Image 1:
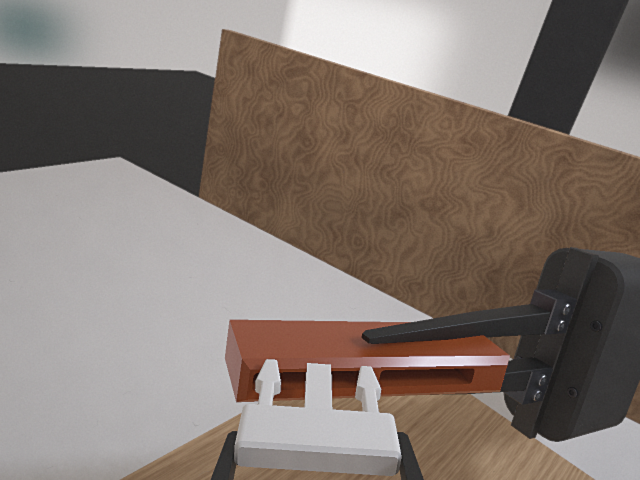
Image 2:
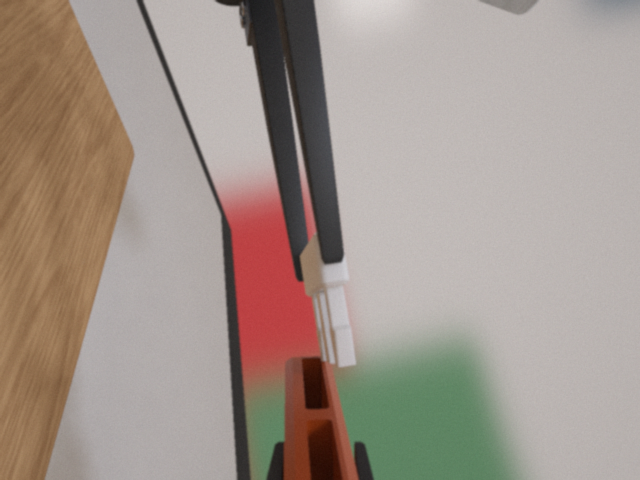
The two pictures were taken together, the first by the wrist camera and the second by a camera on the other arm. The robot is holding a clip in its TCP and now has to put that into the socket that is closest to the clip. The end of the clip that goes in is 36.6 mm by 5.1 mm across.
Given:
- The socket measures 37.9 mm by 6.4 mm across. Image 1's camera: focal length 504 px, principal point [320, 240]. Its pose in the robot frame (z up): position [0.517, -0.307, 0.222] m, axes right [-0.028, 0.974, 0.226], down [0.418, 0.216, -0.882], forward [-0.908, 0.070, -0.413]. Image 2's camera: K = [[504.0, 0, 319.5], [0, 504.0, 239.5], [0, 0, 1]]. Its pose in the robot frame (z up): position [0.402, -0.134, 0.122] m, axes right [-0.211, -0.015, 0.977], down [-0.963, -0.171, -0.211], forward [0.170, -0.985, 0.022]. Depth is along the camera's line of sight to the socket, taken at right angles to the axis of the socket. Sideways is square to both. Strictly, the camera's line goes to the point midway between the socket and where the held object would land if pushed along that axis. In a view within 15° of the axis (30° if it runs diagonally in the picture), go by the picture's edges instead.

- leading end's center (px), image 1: [318, 369]
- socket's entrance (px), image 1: [310, 380]
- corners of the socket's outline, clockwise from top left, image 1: [253, 372], [366, 370], [362, 387], [251, 391]
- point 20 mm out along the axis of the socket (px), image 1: [330, 418]
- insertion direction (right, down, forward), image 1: [-0.30, -0.29, 0.91]
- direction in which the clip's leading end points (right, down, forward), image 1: [0.00, -0.37, 0.93]
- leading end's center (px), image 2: [336, 362]
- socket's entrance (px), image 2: [313, 380]
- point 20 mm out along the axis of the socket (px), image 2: [312, 314]
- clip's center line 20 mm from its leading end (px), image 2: [326, 295]
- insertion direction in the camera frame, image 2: [0.02, 0.99, 0.12]
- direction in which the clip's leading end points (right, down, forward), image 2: [0.16, 0.98, -0.16]
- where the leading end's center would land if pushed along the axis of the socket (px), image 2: [337, 379]
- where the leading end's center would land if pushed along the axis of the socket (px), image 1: [313, 361]
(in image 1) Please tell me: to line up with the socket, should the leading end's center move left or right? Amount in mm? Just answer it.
3.7 mm left
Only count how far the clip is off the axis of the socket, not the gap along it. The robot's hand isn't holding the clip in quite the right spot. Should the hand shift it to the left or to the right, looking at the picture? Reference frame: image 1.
It should shift it to the left.
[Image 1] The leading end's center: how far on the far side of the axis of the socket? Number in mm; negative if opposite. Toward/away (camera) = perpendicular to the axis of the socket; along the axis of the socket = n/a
-5.9
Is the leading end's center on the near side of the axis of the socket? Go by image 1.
yes
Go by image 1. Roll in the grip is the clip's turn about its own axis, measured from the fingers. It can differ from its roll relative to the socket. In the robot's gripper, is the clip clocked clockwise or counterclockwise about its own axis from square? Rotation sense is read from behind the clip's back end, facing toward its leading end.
clockwise
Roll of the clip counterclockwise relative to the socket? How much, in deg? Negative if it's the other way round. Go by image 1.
5
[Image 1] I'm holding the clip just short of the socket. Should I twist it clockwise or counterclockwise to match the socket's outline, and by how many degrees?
Clockwise, 5 degrees.
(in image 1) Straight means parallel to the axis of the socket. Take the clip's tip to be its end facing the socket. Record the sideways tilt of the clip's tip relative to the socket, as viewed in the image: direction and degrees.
Right, 18°
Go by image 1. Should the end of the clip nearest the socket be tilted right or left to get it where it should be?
left
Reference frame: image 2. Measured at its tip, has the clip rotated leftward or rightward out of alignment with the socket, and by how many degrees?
Rightward, 8°
